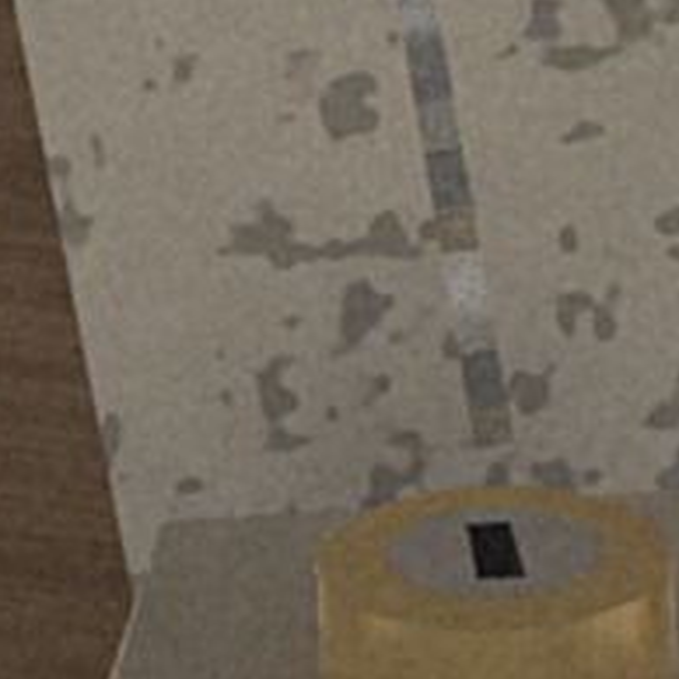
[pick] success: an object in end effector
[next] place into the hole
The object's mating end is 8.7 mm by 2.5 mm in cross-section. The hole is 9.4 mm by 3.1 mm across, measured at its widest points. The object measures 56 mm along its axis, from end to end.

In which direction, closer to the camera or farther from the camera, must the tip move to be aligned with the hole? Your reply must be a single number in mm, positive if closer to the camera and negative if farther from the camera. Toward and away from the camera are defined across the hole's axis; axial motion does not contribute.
-3
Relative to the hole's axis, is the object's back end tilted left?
yes
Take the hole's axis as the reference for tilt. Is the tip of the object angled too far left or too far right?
Too far right
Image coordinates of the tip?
(493, 439)
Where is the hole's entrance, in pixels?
(494, 549)
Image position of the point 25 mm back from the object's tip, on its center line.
(426, 59)
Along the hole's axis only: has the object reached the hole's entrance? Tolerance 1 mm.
no
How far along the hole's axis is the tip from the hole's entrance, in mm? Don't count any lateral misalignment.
9 mm
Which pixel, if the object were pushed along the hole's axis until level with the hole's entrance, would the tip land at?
(497, 570)
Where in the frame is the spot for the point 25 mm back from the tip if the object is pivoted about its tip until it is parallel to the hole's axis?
(480, 53)
